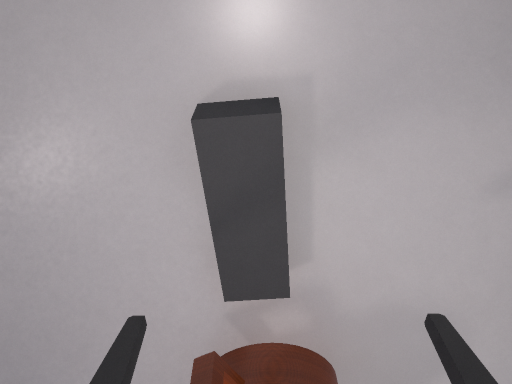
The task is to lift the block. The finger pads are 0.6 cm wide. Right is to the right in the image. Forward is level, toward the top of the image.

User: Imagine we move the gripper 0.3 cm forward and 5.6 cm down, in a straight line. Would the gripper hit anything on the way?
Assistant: Yes
